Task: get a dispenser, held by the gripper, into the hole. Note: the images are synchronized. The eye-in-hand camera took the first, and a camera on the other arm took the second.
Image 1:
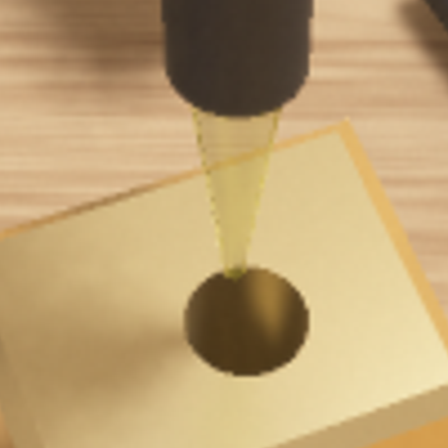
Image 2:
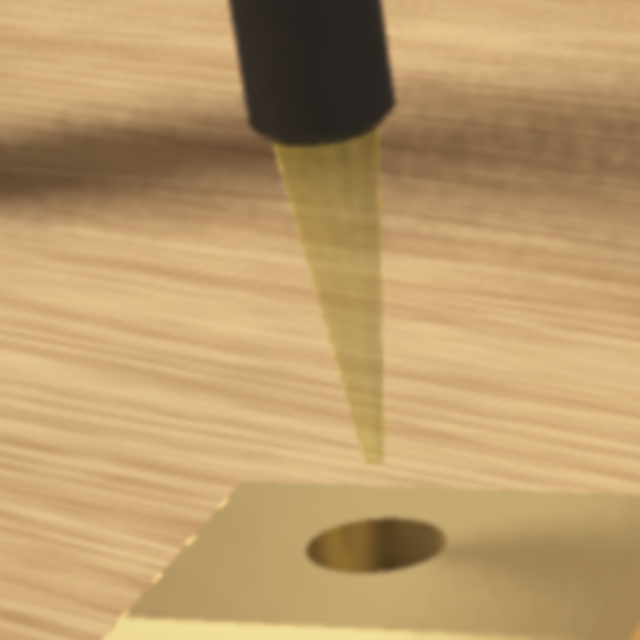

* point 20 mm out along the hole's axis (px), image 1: [250, 188]
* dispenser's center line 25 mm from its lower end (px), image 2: [322, 113]
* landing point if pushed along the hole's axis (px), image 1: [233, 314]
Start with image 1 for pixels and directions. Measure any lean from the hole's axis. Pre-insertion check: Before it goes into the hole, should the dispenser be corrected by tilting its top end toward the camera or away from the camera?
Its top end should be tilted 5° toward the camera.
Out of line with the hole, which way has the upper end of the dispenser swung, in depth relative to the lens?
Away from the lens
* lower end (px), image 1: [233, 272]
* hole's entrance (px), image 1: [246, 320]
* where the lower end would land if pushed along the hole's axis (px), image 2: [383, 550]
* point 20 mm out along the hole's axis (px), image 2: [351, 274]
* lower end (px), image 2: [374, 460]
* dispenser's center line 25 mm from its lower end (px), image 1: [236, 62]
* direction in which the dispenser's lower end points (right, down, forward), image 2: [0.13, 0.86, 0.50]
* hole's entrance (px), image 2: [376, 545]
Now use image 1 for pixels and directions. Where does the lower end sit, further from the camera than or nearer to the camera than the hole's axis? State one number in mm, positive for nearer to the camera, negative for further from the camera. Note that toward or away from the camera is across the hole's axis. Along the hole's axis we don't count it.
-0.6
